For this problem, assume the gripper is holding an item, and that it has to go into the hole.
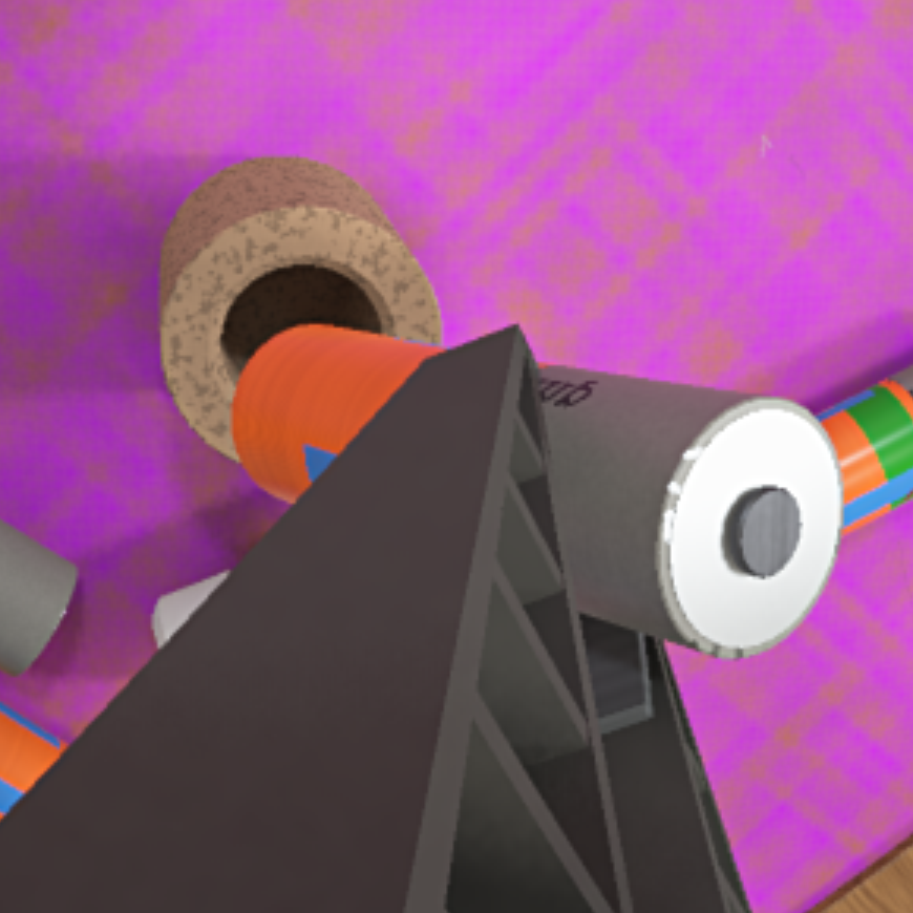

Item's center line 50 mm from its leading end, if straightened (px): (378, 623)
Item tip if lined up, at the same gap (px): (324, 410)
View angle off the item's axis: 30 deg
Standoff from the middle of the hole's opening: 23.9 mm
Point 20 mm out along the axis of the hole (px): (320, 399)
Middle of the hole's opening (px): (303, 346)
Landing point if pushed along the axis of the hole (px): (291, 349)
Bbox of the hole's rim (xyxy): [221, 267, 384, 422]

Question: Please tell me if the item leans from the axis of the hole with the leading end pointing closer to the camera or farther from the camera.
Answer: Farther
